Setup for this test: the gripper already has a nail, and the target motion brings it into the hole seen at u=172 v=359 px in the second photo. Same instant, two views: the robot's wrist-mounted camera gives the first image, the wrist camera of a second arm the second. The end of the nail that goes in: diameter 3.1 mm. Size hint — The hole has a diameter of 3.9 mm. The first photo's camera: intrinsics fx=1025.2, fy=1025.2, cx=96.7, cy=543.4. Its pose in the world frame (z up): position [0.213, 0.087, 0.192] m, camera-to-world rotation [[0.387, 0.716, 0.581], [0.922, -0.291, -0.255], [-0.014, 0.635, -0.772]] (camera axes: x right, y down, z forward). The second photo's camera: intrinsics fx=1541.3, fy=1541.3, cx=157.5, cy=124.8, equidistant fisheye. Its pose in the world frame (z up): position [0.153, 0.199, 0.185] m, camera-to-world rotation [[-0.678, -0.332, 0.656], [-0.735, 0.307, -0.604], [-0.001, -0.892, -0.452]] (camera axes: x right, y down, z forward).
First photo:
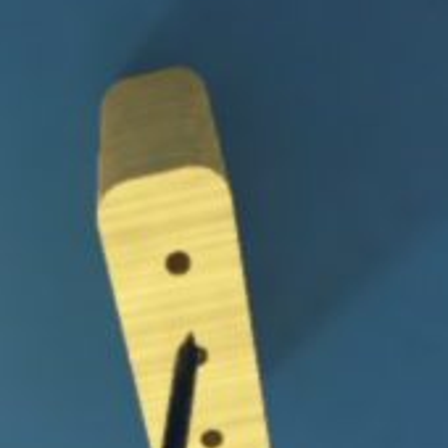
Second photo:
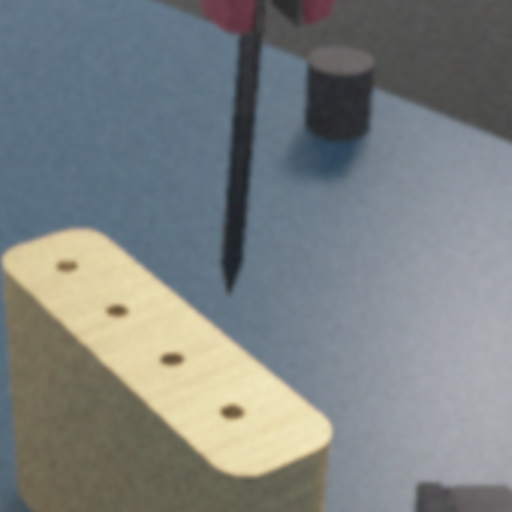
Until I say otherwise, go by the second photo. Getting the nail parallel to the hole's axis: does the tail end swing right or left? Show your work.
Leading end at (228, 295)
30 mm back along its center line: (247, 82)
If it were straight, that would be at (233, 97)
The difference has a component of 14.2 px right
At about 7.72 px/mm, that's 14.2 / 7.72 = 1.8 mm
Its tail end leans asin(1.8 / 30) = 3° that way, so its leading end points left
Answer: Left

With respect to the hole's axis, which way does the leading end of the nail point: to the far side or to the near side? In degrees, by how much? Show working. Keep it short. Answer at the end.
Leading end at (228, 295)
30 mm back along its center line: (247, 82)
If it were straight, that would be at (233, 97)
The difference has a component of 21.2 px to the far side
At about 3.33 px/mm, that's 21.2 / 3.33 = 6.4 mm
Its tail end leans asin(6.4 / 30) = 12° that way, so its leading end points to the near side
Answer: Near side, 12°

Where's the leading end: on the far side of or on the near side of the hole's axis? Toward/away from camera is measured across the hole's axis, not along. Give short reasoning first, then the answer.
The second photo: leading end at (228, 295), hole at (172, 359)
The first photo: leading end at (190, 332), hole at (196, 356)
Let g be the gap along the axis, d the offset away from the second photo's camera, and s the offset to the right in the second photo
s ≈ 8.0 mm
In the second photo it looks 8.7 mm out along the axis: 0.81 g + 0.58 d - 0.01 s = 8.7
In the first photo it looks -0.3 mm across the axis (right is positive): -0.52 d - 0.85 s = -0.3
Solving: g = 19.8 mm, d = -12.5 mm
Answer: Near side

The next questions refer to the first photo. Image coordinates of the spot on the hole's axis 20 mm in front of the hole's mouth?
(204, 426)

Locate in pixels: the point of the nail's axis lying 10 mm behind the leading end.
(183, 381)

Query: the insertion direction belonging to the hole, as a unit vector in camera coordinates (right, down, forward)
[0.01, -0.63, 0.77]

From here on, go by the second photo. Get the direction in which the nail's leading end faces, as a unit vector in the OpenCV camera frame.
[-0.07, 0.96, 0.25]

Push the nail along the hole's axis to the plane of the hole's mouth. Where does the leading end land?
(225, 410)

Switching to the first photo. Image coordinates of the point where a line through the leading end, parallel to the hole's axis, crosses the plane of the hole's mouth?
(183, 268)

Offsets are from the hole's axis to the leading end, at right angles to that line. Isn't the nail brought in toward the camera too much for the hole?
Yes

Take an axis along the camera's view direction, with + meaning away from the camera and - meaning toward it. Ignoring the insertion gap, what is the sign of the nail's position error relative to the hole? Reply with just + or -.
-
